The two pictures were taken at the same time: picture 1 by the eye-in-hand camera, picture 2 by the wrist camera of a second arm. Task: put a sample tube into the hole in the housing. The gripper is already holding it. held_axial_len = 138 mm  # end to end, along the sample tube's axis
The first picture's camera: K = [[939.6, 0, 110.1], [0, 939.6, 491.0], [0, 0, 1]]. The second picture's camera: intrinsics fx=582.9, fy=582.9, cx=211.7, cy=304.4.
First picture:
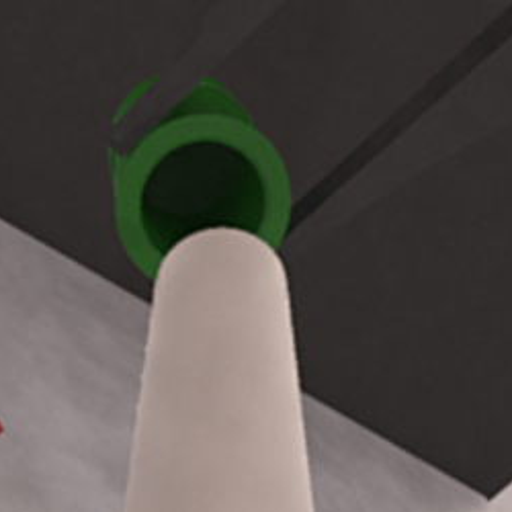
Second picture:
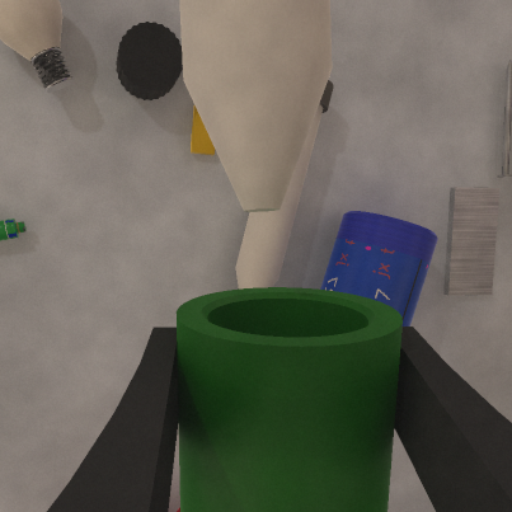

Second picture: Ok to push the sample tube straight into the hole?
Not yet. Tilt the sample tube's back end 3 deg right and 9 deg to the near side, pivoting on its tip. Move the sample tube 5.0 mm right. Then slide it straight in.
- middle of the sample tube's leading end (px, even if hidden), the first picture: (220, 245)
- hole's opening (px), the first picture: (202, 207)
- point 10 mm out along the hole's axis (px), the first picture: (206, 217)
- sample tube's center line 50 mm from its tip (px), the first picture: (219, 353)
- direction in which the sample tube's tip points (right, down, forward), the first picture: [0.10, -0.60, 0.79]
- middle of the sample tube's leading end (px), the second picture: (262, 210)
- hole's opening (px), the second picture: (286, 311)
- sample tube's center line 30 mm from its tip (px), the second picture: (255, 41)
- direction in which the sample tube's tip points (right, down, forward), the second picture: [0.05, 1.00, 0.08]
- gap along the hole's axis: 18.9 mm
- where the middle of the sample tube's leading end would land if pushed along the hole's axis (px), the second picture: (260, 310)
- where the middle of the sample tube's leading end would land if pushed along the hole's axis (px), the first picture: (212, 225)
